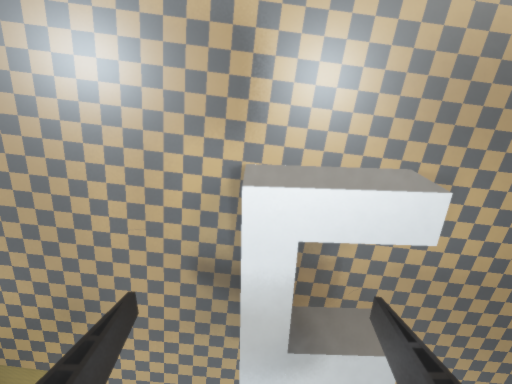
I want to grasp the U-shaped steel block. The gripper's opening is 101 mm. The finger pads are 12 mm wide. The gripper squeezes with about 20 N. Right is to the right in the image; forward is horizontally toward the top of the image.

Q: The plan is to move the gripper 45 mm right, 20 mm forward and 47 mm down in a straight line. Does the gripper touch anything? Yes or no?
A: Yes
